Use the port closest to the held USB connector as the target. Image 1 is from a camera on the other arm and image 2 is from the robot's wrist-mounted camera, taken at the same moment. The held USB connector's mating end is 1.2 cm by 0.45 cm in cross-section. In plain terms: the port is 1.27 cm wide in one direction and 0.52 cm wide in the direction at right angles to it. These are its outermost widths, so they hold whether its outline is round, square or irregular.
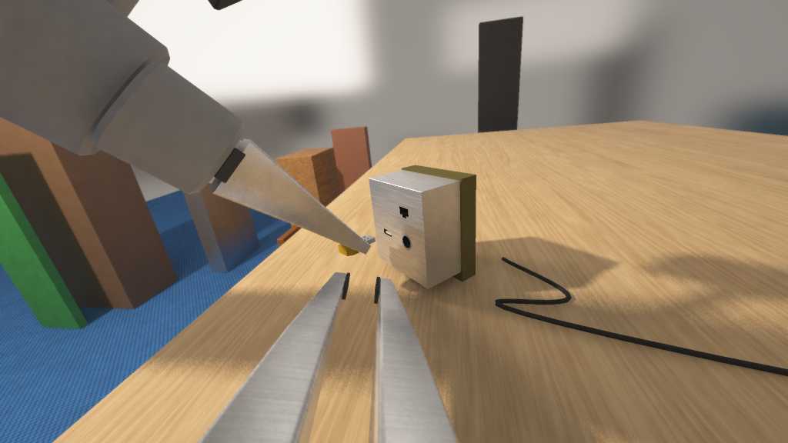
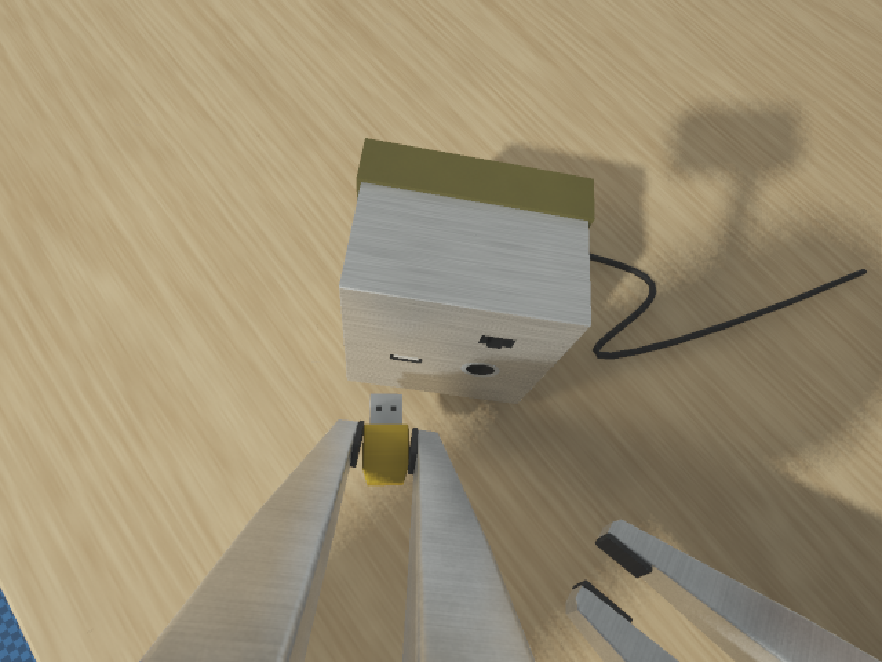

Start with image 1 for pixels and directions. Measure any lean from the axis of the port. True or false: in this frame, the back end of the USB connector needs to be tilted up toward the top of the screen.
True

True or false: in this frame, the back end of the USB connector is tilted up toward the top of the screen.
False

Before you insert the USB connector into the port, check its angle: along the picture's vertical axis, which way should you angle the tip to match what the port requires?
Down

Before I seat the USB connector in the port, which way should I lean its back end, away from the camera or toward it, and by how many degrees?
Away from the camera, by 7 degrees.

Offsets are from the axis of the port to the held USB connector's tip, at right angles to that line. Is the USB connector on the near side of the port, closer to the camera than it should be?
No
